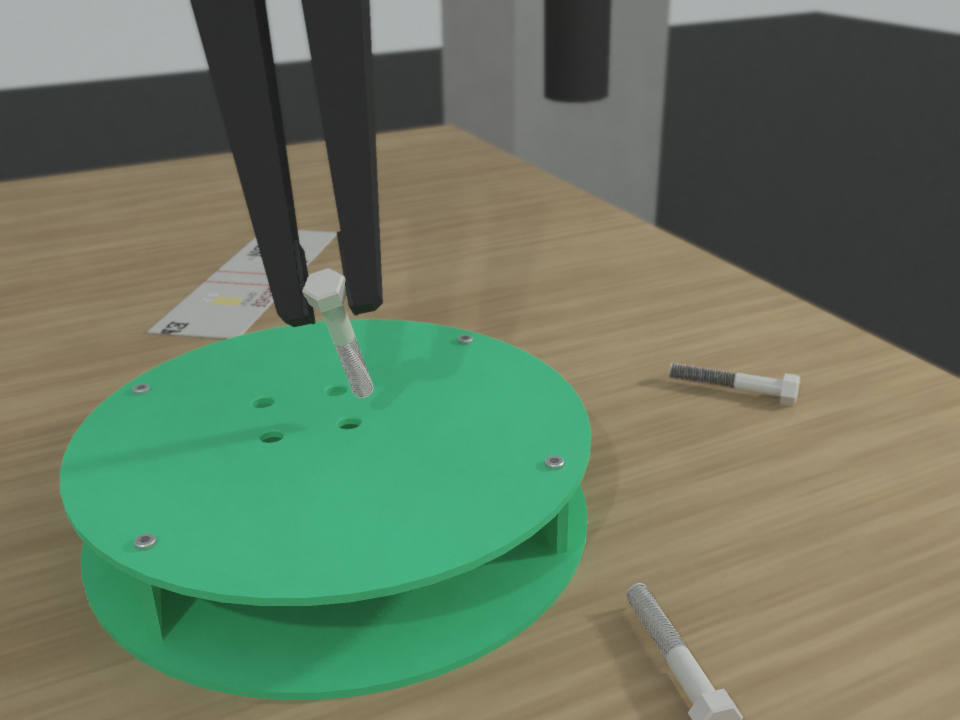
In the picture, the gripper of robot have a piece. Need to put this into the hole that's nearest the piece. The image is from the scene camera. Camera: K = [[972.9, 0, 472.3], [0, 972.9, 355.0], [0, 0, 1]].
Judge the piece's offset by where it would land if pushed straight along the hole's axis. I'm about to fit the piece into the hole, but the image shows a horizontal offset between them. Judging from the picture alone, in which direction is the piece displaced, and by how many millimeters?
Right, 5 mm.

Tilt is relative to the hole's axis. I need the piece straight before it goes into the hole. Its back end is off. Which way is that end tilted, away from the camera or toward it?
Toward the camera.

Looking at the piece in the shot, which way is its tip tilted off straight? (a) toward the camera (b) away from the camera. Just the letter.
b

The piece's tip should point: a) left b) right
a

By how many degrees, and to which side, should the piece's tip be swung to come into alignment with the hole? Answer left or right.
10 degrees, left
